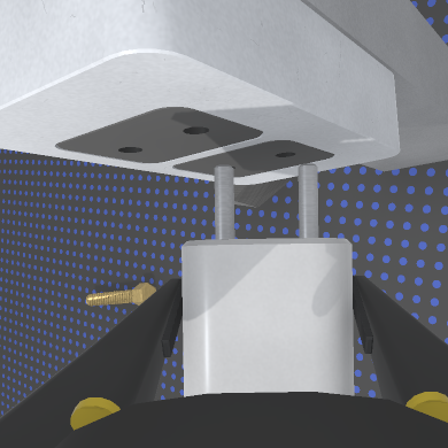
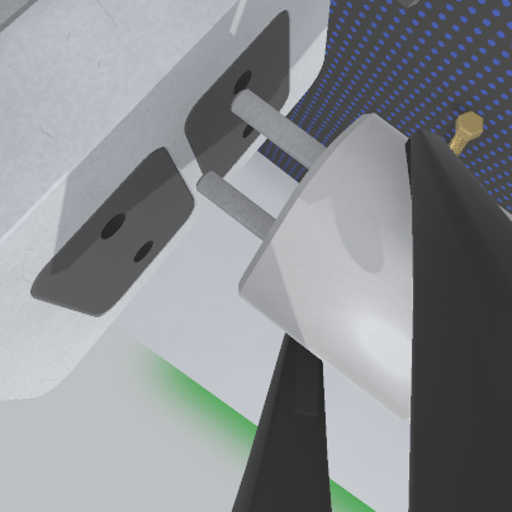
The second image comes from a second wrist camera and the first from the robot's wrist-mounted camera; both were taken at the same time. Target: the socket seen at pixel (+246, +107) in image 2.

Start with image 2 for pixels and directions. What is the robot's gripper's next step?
Swing the grasped object's rear end 2° up in the image and 3° closer to the camera, pivoting on its tip. Roll it 34° counterclockwise, as seen from its rear end. Move the grasped object 7.8 mm up in the image and 14.2 mm farther from the camera. Then guide it straight in.
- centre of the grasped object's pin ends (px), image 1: (265, 165)
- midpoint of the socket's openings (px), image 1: (254, 161)
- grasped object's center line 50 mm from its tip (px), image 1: (269, 386)
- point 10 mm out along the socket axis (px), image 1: (257, 200)
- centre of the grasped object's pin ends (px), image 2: (219, 141)
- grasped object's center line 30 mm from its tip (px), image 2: (363, 250)
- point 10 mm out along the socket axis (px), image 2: (288, 135)
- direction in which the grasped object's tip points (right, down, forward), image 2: [-0.80, -0.60, 0.05]
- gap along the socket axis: 4.5 mm
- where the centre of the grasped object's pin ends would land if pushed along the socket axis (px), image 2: (197, 126)
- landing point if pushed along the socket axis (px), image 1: (264, 145)
